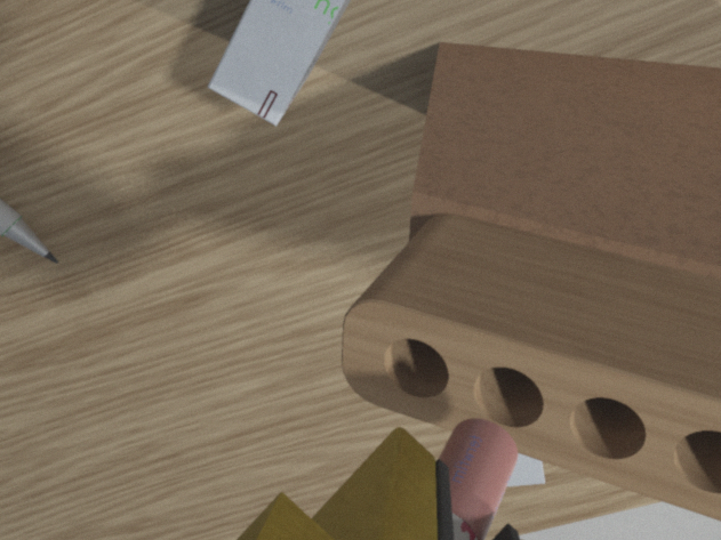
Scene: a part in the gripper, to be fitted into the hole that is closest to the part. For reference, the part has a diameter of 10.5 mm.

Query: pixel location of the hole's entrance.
(508, 397)
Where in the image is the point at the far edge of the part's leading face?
(474, 467)
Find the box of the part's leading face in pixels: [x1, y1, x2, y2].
[453, 417, 517, 472]
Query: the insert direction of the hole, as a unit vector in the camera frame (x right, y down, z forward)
[0.37, -0.40, 0.84]
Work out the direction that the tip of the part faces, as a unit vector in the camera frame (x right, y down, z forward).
[0.37, -0.40, 0.84]
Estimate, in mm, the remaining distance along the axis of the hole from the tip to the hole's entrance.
11.5 mm
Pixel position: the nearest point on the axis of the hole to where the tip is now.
(486, 443)
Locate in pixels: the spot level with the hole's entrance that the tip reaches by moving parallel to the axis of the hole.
(506, 399)
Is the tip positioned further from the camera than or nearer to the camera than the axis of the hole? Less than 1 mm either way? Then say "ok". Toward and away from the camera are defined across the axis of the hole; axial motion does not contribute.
ok
